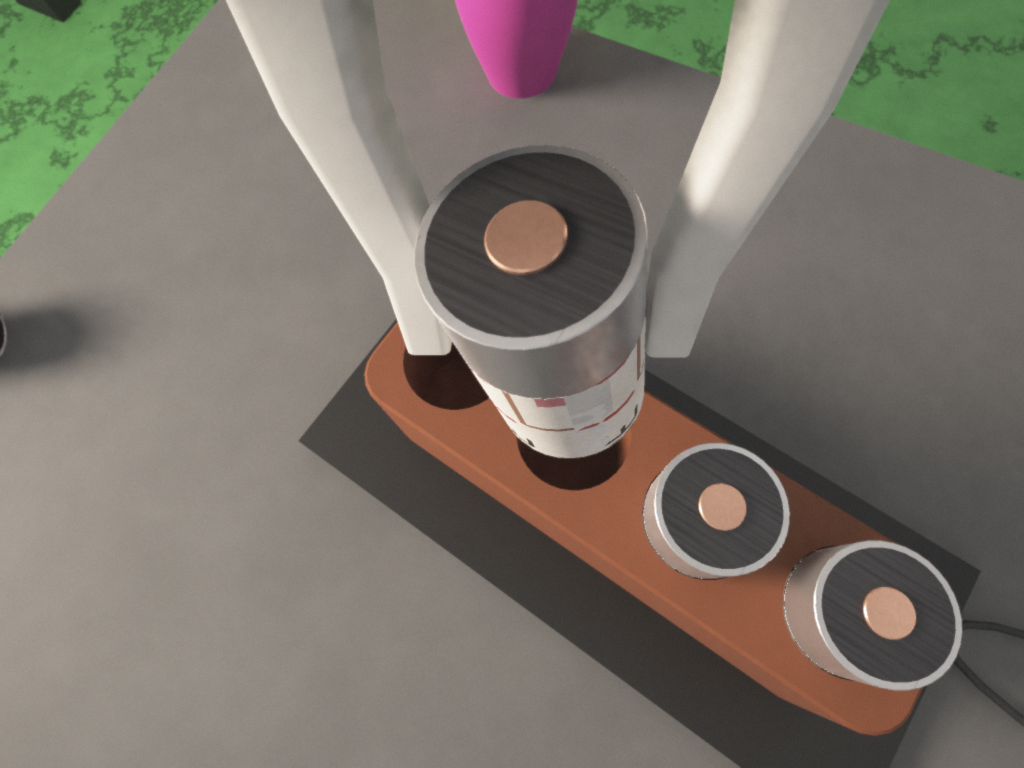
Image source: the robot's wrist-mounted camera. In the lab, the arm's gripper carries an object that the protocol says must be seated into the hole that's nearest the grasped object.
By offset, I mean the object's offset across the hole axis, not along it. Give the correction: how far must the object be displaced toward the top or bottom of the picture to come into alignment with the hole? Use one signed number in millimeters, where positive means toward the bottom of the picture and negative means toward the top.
-0.7 mm
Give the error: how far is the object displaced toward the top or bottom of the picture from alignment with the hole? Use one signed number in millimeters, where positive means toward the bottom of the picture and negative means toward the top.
+0.7 mm
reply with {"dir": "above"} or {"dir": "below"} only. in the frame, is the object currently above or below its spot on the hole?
{"dir": "below"}
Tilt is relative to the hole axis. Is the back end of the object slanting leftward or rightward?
It slants leftward.
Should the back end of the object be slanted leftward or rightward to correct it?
It should be slanted rightward.
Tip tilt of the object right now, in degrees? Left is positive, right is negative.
-7°
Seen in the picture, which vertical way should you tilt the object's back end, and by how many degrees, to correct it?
Down, 2°
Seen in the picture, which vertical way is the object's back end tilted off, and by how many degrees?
Up, 2°
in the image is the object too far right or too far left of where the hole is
too far left
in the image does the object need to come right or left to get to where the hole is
right
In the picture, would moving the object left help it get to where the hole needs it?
No
